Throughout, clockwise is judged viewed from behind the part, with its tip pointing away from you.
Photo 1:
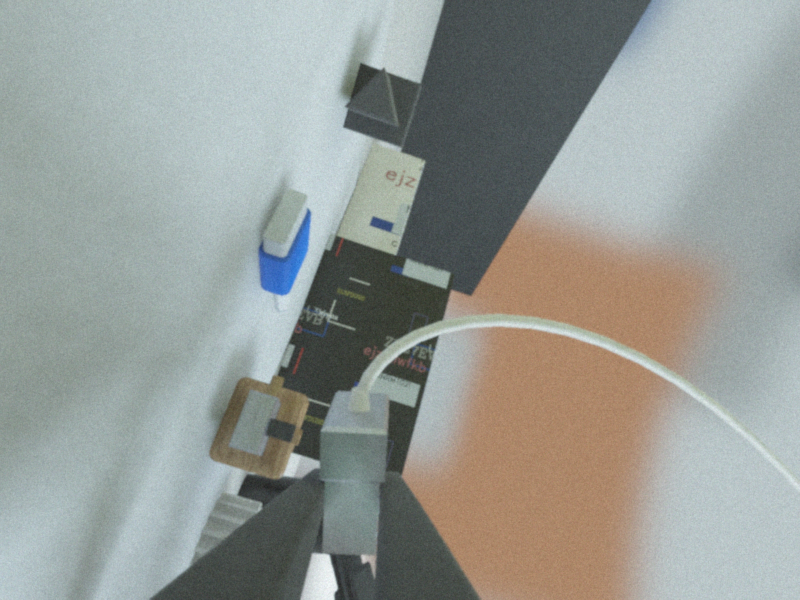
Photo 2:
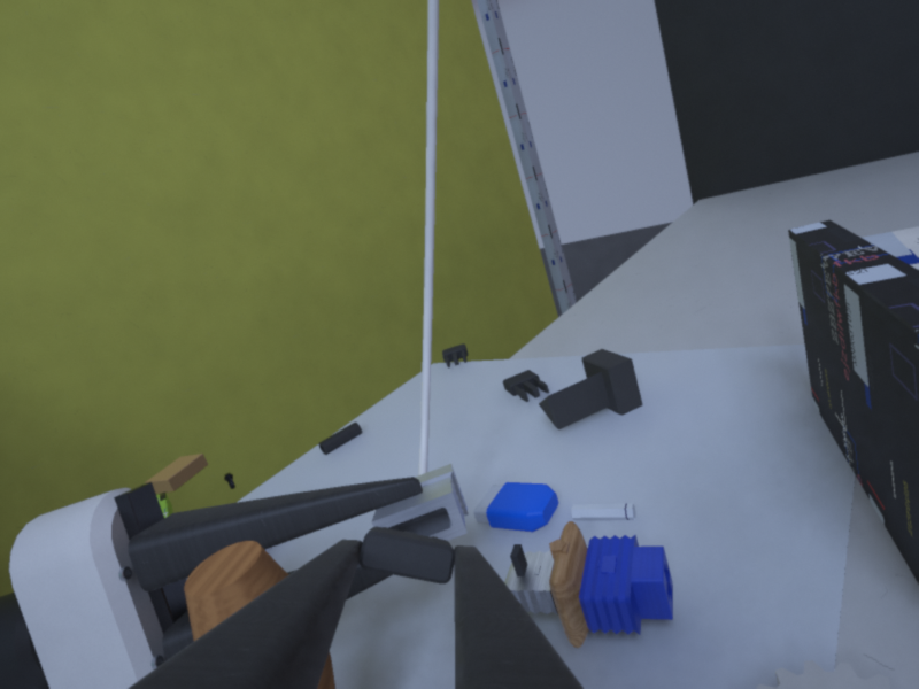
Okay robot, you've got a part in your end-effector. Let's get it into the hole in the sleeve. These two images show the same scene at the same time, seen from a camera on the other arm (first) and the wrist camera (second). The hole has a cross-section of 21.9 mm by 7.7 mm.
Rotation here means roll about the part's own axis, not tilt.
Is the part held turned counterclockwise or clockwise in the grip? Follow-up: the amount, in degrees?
clockwise, 8°
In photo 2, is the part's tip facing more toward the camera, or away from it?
away
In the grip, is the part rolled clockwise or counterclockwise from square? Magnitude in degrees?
clockwise, 8°
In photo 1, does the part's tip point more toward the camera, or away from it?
toward
